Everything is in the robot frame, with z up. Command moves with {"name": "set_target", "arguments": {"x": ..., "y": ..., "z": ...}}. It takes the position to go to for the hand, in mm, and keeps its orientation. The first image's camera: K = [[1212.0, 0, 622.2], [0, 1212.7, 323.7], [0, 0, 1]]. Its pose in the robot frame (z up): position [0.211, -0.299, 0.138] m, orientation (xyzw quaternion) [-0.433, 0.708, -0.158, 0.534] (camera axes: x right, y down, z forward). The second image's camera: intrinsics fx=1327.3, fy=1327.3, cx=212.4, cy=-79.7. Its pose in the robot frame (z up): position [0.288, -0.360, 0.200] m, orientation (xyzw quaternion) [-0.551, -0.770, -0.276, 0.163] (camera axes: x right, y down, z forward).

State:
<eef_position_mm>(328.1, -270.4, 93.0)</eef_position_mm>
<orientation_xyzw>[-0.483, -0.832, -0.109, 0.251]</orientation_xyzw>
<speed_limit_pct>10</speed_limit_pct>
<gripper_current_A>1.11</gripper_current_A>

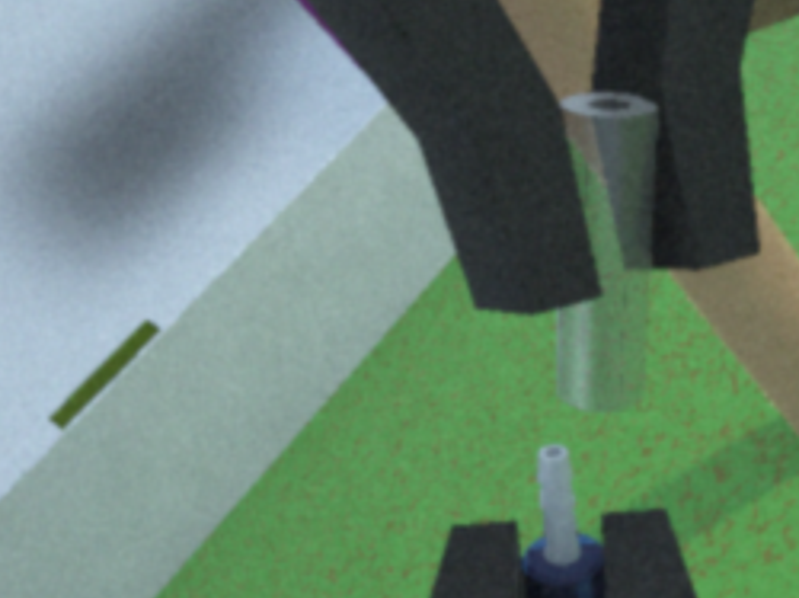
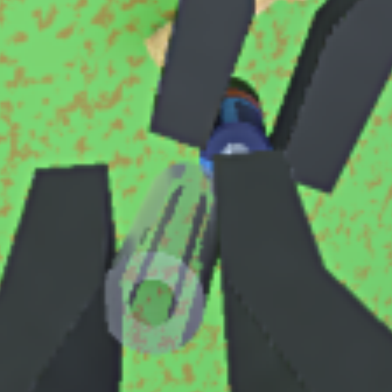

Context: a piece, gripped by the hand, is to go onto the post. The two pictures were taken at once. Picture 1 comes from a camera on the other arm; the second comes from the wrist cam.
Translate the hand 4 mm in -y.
{"name": "set_target", "arguments": {"x": 328.1, "y": -274.4, "z": 93.0}}
